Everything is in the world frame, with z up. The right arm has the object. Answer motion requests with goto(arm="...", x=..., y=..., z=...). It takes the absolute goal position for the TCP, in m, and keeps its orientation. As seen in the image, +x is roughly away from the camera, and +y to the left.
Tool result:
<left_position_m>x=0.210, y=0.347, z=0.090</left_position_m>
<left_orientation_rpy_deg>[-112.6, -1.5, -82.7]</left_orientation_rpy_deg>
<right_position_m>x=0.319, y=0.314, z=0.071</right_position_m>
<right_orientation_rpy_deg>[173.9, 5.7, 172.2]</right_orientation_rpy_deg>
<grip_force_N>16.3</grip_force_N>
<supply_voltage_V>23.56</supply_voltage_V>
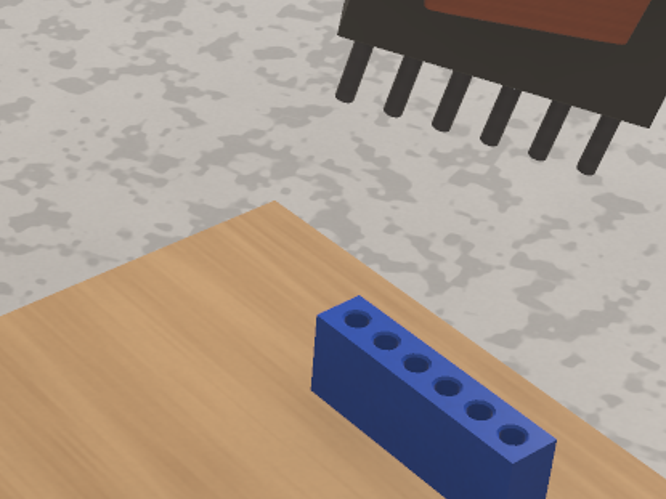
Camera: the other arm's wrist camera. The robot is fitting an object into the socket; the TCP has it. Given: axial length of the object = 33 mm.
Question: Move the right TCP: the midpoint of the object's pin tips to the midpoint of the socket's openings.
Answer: goto(arm="right", x=0.321, y=0.314, z=0.038)
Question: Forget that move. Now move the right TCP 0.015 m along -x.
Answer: goto(arm="right", x=0.304, y=0.314, z=0.071)
